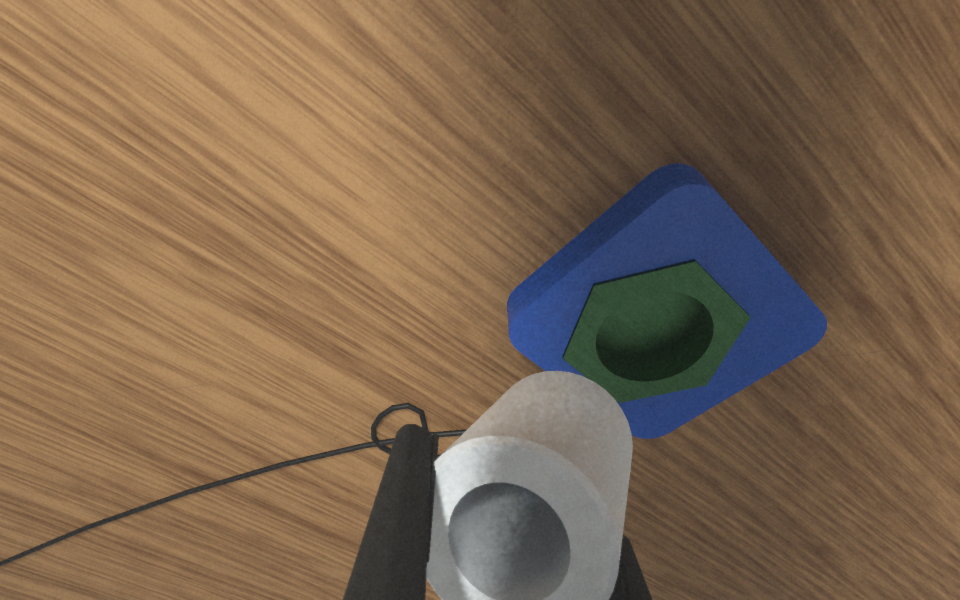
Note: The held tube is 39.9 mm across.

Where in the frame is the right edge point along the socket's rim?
[713, 324]
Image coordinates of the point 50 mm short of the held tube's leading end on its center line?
[514, 528]
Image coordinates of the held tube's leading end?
[558, 440]
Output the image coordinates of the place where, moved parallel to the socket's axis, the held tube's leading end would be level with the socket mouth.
[543, 337]
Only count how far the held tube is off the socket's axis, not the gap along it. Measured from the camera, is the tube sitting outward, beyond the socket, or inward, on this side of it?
Inward
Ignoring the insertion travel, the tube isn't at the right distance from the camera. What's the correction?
Move it farther from the camera.
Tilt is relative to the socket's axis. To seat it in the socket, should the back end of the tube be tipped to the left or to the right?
right
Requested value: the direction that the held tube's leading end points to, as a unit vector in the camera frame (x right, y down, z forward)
[0.31, -0.09, 0.95]
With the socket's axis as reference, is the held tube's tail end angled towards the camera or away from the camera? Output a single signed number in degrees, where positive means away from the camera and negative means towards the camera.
-33
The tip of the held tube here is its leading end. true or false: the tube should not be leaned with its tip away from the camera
true
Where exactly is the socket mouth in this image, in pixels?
[654, 338]
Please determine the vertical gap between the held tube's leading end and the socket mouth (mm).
45.6 mm
